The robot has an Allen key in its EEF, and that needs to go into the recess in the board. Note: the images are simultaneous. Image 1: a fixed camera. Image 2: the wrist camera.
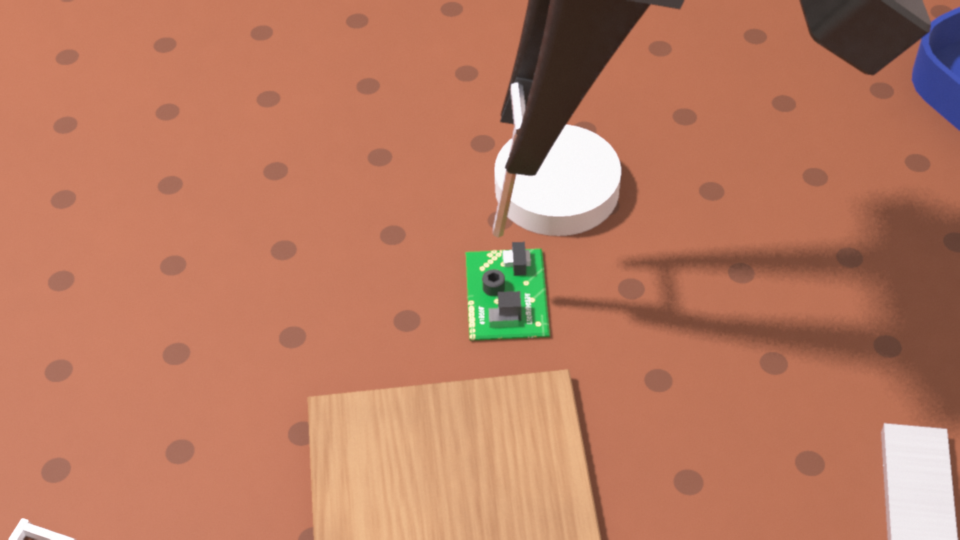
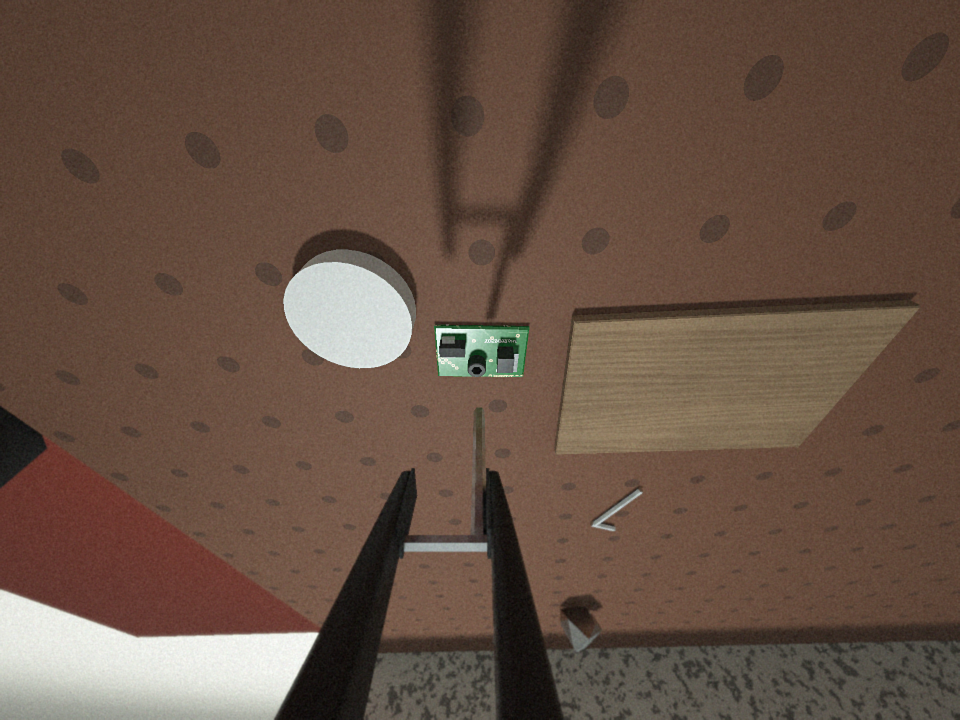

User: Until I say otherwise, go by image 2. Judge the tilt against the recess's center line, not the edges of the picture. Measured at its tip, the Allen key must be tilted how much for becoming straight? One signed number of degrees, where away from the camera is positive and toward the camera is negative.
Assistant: -9°
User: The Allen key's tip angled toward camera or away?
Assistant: away
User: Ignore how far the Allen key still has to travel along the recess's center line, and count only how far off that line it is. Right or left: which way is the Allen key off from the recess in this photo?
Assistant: It's off to the right.
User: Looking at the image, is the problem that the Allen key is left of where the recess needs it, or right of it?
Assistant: It's right of it.
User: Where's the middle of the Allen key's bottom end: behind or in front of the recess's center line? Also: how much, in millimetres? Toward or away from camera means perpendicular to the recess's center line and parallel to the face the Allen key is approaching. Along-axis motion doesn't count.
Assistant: 1.7 mm in front
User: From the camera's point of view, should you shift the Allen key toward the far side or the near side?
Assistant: The far side
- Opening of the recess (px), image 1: (493, 277)
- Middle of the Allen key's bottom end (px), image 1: (497, 233)
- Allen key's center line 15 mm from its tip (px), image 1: (504, 204)
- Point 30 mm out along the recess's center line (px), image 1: (492, 221)
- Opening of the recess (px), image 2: (476, 370)
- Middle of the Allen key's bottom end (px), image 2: (479, 410)
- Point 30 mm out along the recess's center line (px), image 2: (475, 424)
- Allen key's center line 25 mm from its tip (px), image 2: (478, 461)
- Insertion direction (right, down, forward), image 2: [0.00, -0.63, 0.77]
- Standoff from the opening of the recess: 24.8 mm
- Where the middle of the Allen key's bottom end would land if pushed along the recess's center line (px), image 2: (479, 367)
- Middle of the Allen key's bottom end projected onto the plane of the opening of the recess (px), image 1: (498, 279)
